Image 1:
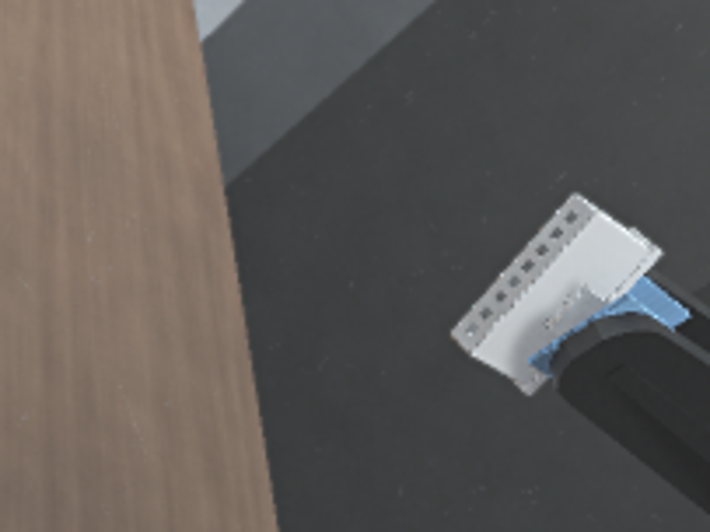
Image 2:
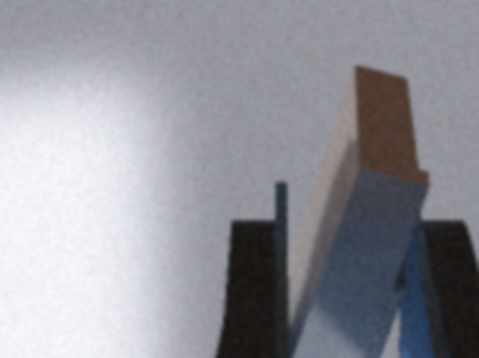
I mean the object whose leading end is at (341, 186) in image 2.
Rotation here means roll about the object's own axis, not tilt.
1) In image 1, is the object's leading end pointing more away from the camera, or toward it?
Toward

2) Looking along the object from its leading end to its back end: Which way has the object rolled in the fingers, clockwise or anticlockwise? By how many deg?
Anticlockwise, 16 degrees

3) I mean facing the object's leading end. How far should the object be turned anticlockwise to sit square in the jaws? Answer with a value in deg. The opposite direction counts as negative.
-16
